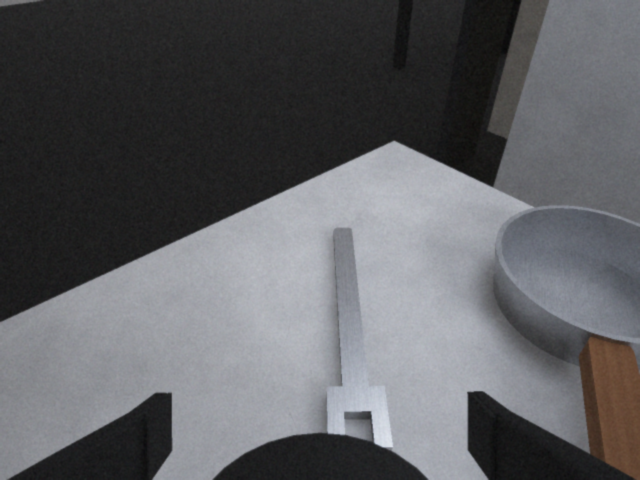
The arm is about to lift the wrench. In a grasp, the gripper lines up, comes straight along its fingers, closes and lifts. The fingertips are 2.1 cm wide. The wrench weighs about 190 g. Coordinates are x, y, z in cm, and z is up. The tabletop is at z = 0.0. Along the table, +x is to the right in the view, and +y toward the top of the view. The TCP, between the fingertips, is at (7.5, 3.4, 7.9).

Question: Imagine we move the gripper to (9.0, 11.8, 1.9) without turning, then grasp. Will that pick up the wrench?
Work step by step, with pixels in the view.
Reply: Open fingertips: (259, 334) and (435, 334)
Their height above the table: 1.9 cm
Way in: clear.
Between the pads: nothing. They close 0.3 cm to the side of it.
Answer: No

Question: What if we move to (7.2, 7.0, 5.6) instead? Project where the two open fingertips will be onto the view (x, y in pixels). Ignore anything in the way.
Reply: (200, 369) and (430, 368)

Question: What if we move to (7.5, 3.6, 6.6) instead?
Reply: (182, 434) and (458, 433)

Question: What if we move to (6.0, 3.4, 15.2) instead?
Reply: (49, 272) and (473, 271)

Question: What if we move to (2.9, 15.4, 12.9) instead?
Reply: (120, 133) and (331, 133)
